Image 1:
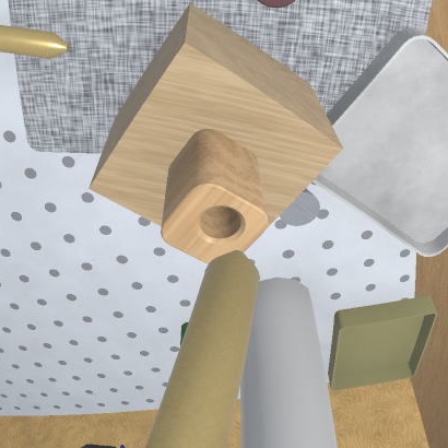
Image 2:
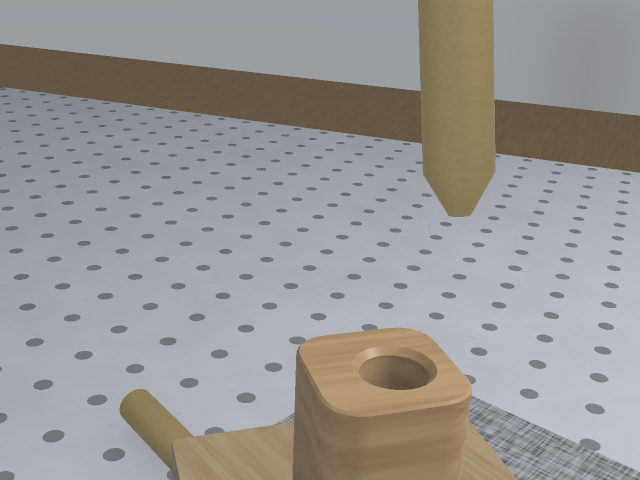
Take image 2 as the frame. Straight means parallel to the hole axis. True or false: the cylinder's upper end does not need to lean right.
false

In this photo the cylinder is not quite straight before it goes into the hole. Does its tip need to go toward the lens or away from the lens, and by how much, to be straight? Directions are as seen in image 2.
Away from the lens, 11°

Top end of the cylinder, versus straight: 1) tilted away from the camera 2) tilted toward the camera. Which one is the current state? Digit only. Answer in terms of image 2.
1

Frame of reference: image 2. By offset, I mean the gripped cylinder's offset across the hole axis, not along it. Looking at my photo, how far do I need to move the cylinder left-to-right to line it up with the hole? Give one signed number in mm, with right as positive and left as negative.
-13.6 mm

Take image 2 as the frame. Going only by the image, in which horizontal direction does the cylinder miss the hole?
Rightward

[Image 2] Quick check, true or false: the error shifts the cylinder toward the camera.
False
